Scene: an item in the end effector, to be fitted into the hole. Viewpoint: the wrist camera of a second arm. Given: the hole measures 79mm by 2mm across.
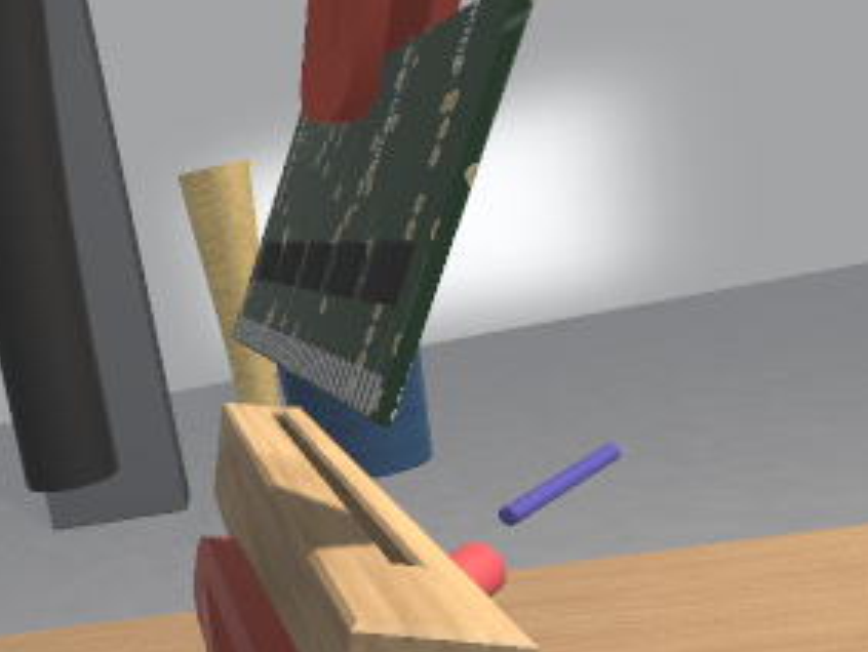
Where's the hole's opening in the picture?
[321, 463]
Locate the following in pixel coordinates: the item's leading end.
[286, 369]
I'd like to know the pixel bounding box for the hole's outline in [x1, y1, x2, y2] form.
[270, 411, 414, 559]
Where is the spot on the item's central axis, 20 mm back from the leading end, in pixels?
[336, 210]
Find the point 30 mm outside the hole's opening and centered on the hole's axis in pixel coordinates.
[349, 222]
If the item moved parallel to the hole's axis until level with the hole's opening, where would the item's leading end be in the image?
[276, 461]
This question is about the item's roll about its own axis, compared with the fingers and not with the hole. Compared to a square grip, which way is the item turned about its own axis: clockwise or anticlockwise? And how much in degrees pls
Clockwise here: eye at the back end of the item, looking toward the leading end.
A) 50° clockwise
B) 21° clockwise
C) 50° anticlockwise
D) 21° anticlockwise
B
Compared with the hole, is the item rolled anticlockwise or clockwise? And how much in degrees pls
3° anticlockwise
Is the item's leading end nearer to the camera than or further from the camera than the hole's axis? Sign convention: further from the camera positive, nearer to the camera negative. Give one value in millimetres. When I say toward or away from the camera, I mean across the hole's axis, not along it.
-1.6
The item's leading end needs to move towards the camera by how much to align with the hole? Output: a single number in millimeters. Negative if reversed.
-1.6
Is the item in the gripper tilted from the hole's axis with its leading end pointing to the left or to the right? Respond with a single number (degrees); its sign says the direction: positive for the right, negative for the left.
-11
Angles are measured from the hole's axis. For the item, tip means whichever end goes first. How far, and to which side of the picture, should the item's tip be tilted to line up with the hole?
11° to the right
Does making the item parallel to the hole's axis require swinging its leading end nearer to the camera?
no
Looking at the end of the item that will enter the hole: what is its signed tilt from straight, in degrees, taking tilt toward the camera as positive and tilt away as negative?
3°
